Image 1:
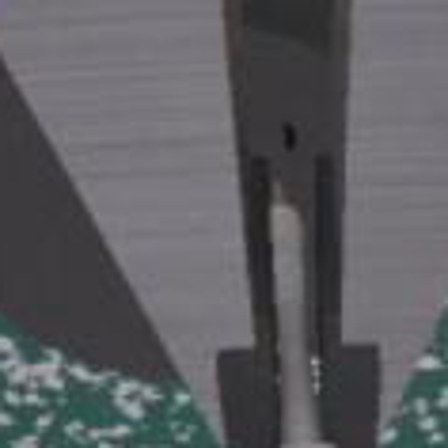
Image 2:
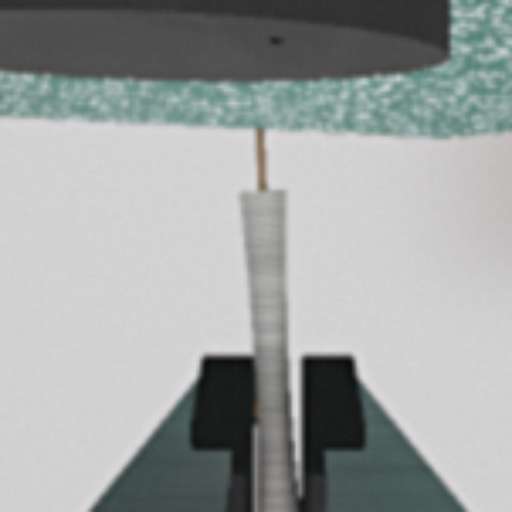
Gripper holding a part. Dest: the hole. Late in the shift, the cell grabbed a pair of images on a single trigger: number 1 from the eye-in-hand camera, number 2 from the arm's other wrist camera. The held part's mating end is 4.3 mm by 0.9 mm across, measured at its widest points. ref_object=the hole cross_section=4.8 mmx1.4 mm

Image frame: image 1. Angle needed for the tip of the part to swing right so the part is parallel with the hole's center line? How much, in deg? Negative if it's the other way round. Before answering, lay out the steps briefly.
Tip at (277, 191)
30 mm back along its center line: (295, 366)
If it were straight, that would be at (274, 370)
The difference has a component of 21.0 px right
At about 9.01 px/mm, that's 21.0 / 9.01 = 2.3 mm
Its back end leans asin(2.3 / 30) = 4° that way, so its tip points left
Final answer: 4
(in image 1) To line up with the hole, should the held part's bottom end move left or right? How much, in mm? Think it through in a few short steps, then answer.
Tip at (277, 191), hole at (290, 137)
Gap along the axis ≈ 8.9 mm
Pushed straight in, it lands at (278, 147)
Its miss has a component of 11.3 px left
Scale that way ≈ 7.69 px/mm
Offset = 11.3 / 7.69 = 1.5 mm
Final answer: right, 1.5 mm
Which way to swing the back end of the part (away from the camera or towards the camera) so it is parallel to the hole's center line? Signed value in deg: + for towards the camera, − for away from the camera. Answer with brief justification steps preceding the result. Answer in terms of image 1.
Tip at (277, 191)
30 mm back along its center line: (295, 366)
If it were straight, that would be at (274, 370)
The difference has a component of 4.0 px towards the camera
At about 5.95 px/mm, that's 4.0 / 5.95 = 0.7 mm
Its back end leans asin(0.7 / 30) = 1° that way, so its tip points away from the camera
Final answer: -1
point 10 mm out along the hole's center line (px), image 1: (289, 187)
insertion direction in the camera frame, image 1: [-0.05, -0.80, 0.60]
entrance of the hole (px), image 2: (277, 40)
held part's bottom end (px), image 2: (259, 129)
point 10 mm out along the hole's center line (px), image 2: (274, 139)
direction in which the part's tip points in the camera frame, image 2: [-0.05, -1.00, 0.08]
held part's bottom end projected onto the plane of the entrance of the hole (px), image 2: (262, 42)
